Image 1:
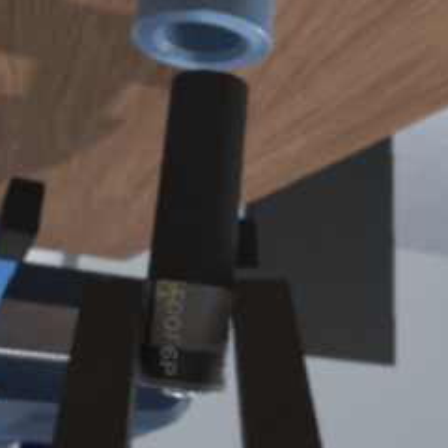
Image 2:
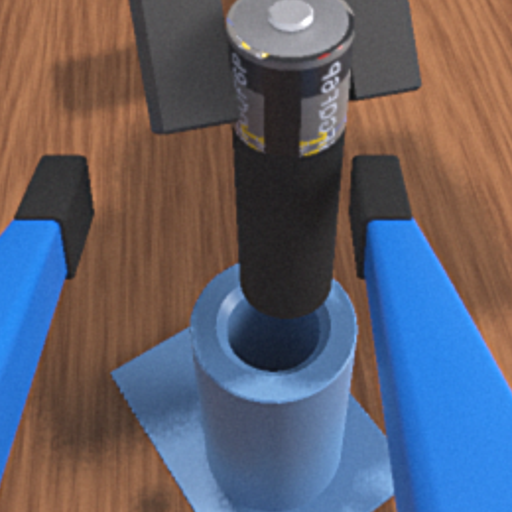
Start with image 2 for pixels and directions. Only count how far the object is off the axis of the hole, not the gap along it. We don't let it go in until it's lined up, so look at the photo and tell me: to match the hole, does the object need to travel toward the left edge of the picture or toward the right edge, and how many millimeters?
Toward the left edge, 2.5 mm
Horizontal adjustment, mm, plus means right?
-2.5 mm
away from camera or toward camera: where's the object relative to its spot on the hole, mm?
away from camera, 3.2 mm
